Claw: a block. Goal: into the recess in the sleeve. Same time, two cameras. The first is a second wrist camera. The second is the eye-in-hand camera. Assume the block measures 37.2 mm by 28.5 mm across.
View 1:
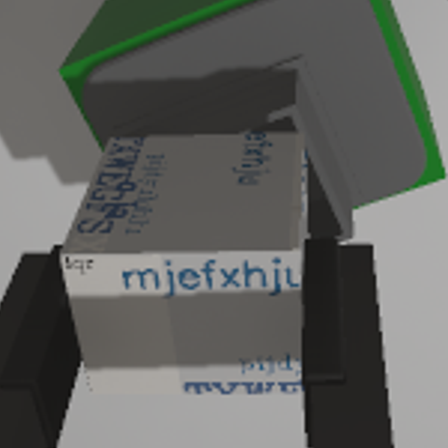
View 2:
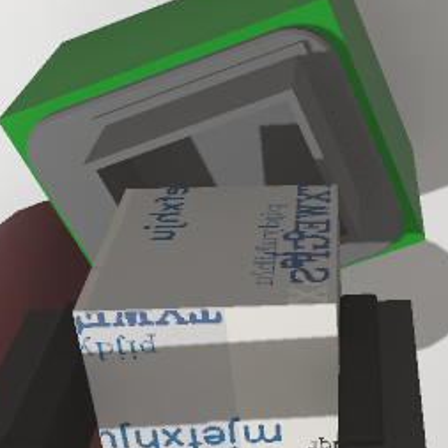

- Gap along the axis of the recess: 8.6 mm
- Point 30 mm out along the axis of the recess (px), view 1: (220, 291)

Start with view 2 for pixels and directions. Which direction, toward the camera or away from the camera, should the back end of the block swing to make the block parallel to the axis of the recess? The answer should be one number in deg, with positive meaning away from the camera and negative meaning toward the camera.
0
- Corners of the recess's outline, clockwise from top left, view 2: (95, 170), (287, 100), (348, 234), (171, 295)
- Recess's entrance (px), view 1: (232, 206)

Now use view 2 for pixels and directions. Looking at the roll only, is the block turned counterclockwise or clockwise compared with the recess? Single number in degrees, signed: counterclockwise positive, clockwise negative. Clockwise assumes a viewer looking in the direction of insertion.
-20

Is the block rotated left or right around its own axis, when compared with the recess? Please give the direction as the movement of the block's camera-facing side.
Right
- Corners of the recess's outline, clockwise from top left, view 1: (118, 179), (290, 114), (343, 233), (181, 289)
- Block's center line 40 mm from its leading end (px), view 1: (187, 326)
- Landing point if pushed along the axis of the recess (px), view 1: (216, 179)
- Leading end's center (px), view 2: (240, 255)
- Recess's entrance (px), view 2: (226, 203)

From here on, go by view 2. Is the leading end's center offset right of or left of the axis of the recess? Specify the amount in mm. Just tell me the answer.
Right, 4.5 mm

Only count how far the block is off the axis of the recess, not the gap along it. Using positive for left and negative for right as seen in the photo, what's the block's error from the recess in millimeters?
-4.5 mm

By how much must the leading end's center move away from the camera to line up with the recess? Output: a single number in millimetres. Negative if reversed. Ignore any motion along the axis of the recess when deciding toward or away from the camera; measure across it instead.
-5.6

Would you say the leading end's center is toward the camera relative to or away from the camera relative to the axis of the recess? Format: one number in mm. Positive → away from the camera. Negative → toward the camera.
+5.6
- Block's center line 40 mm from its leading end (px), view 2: (217, 385)
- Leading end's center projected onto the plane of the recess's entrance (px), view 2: (244, 233)
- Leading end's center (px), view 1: (212, 200)
